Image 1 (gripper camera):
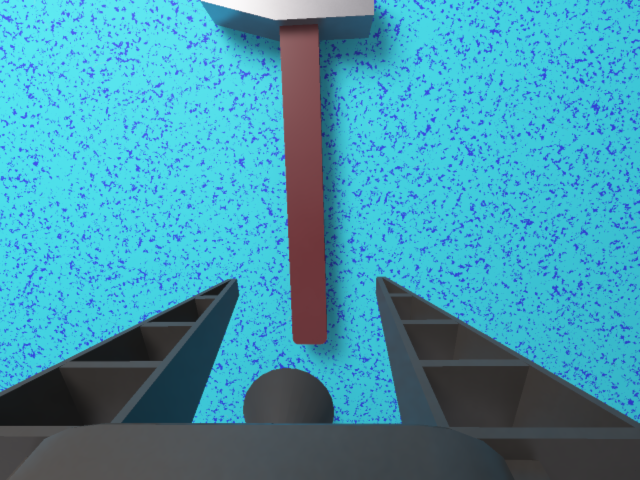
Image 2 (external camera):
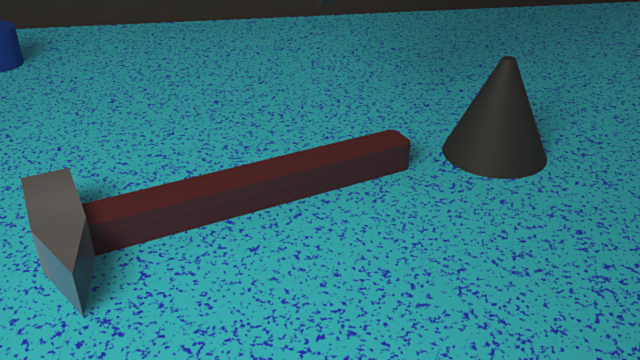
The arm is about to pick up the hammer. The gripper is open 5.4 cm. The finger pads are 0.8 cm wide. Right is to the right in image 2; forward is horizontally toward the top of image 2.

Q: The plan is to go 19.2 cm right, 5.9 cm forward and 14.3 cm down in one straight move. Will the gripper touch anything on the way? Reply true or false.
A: true
